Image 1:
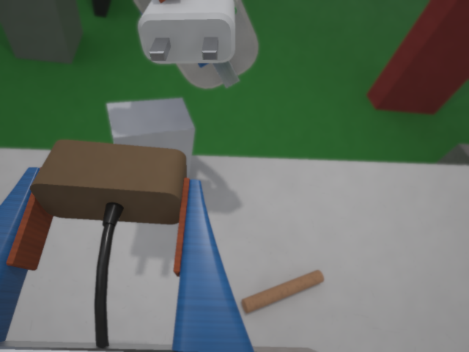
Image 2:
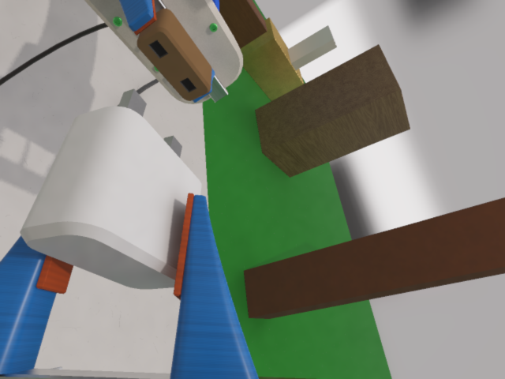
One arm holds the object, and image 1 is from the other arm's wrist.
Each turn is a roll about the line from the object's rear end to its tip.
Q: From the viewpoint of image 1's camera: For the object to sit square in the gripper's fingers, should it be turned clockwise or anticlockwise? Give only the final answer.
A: Anticlockwise
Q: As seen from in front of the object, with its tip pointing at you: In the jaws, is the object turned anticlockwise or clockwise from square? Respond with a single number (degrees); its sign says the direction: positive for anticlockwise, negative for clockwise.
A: -26.0
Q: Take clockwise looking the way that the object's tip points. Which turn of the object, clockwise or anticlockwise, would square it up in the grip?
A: Clockwise
